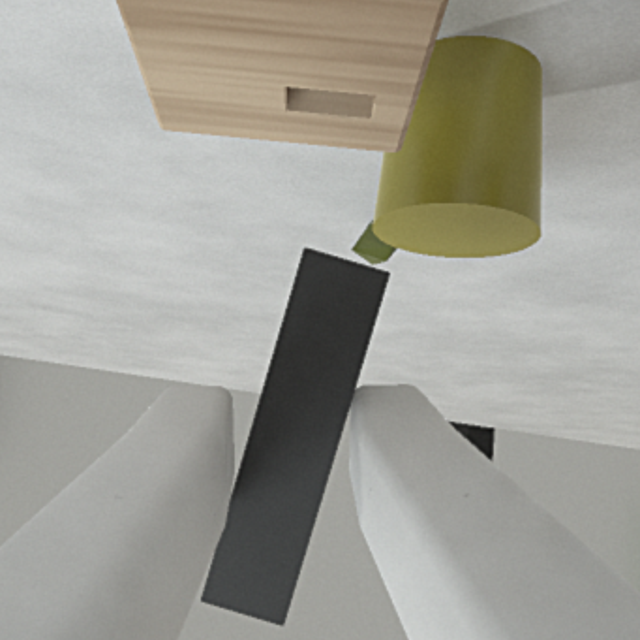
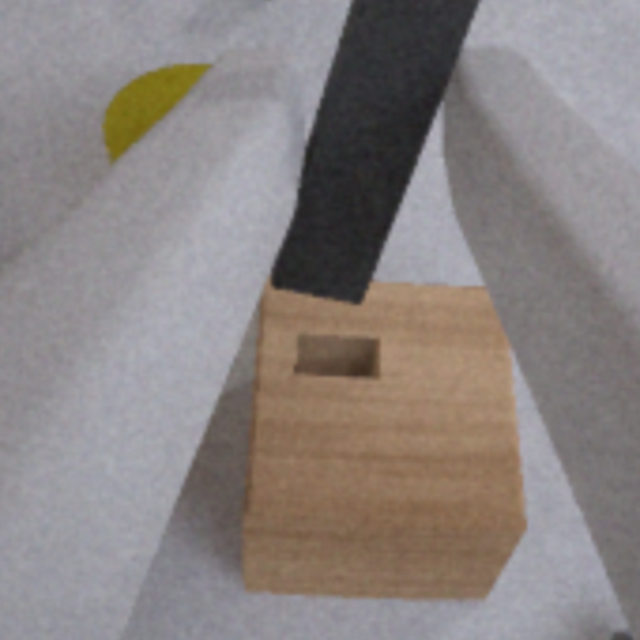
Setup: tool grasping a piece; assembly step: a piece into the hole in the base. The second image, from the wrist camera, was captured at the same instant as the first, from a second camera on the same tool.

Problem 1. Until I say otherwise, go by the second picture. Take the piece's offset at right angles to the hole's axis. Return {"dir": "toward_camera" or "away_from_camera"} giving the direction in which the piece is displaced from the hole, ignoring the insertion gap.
{"dir": "toward_camera"}
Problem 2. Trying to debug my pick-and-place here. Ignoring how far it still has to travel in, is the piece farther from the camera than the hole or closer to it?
Closer
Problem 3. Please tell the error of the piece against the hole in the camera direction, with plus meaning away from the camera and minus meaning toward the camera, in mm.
-4.4 mm
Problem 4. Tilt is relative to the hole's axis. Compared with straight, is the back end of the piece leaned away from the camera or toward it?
Away from the camera
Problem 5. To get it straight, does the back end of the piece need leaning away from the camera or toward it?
Toward the camera
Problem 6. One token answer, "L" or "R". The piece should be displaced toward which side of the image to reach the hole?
R
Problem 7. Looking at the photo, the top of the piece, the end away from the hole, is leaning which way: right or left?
right
